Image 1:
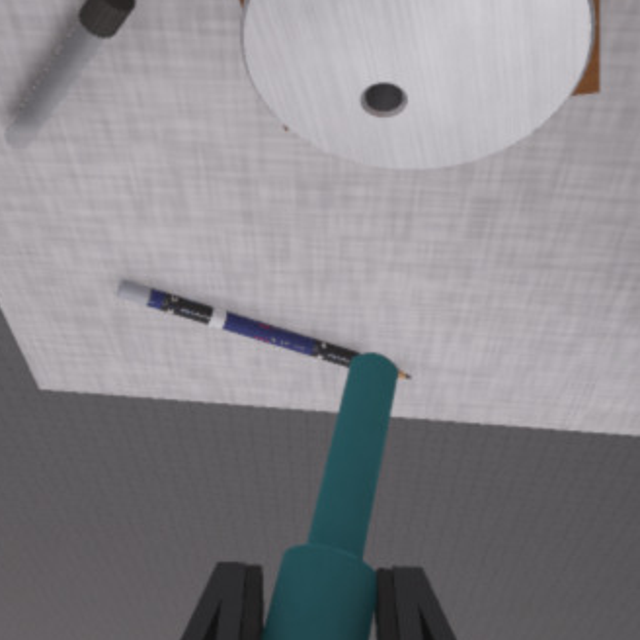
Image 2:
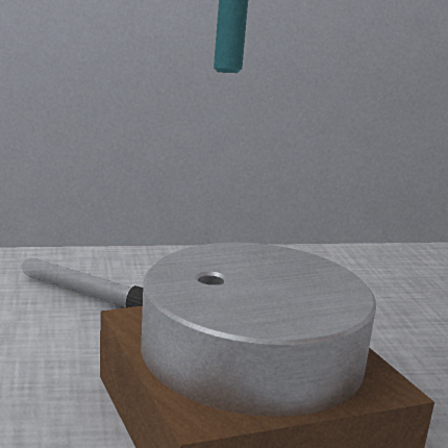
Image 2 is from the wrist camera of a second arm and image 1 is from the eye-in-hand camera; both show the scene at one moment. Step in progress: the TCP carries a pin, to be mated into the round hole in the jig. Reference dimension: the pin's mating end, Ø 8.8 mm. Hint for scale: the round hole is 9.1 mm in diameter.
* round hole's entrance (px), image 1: (383, 100)
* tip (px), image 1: (375, 362)
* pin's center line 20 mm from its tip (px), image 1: (353, 463)
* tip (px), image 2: (227, 72)
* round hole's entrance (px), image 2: (211, 278)
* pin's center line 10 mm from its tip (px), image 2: (230, 39)
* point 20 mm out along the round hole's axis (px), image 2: (215, 224)
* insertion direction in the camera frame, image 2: [0.00, 0.92, 0.39]
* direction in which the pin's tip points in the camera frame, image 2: [-0.04, 0.97, 0.24]
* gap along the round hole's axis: 70.2 mm
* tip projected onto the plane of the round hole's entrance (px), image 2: (211, 278)
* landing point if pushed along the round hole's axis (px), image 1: (383, 100)
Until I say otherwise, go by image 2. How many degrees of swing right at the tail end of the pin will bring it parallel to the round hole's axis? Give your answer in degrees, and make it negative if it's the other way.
0
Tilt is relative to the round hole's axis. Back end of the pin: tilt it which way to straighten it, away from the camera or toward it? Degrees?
Toward the camera, 9°
